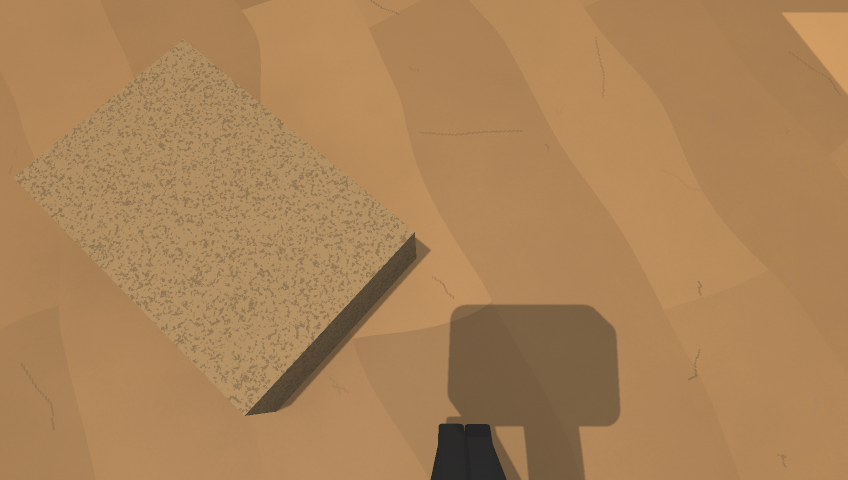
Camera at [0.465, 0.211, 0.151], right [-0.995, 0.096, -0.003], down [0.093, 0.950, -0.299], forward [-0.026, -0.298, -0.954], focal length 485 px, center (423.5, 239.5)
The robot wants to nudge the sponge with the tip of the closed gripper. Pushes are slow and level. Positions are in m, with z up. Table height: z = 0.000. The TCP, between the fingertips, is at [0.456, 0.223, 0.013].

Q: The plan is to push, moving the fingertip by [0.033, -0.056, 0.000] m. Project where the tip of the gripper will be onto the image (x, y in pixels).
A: [331, 244]

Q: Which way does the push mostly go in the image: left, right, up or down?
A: up

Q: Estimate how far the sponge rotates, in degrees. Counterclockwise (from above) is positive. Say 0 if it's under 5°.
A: 10

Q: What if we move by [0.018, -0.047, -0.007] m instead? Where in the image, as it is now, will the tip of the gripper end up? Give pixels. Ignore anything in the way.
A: [385, 276]

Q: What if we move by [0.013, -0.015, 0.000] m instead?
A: [409, 380]

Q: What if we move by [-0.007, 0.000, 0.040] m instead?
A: [518, 448]

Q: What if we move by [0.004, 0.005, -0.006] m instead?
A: [451, 452]

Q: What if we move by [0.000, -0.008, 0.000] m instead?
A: [460, 403]
